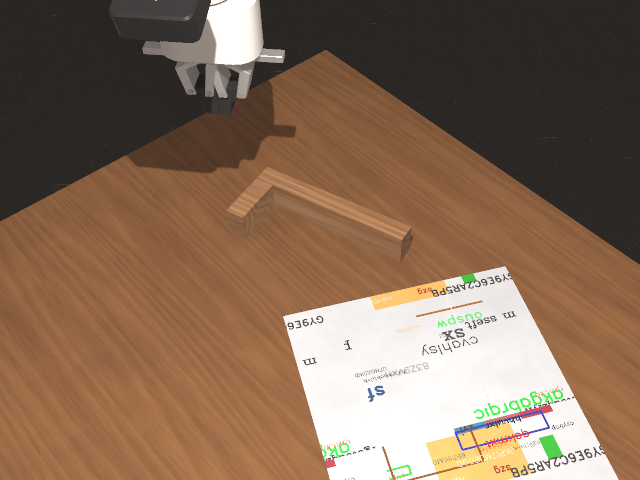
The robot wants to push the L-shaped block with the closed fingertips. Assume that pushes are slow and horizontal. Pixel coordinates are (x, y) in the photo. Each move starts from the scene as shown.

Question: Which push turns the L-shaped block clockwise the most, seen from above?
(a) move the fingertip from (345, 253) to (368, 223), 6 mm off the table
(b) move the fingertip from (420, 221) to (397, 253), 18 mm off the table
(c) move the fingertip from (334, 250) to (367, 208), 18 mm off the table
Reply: (b)
